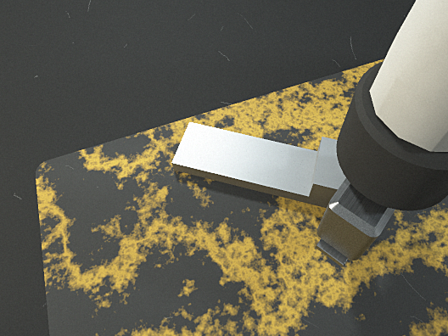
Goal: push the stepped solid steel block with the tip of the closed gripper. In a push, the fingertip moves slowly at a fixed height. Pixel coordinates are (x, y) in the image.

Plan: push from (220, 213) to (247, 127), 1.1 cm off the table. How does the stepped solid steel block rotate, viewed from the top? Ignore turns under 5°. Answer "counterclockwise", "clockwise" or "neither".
clockwise

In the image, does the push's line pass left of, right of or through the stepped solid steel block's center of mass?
Left of it

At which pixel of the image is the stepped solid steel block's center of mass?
(280, 166)

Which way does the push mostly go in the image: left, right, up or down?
up
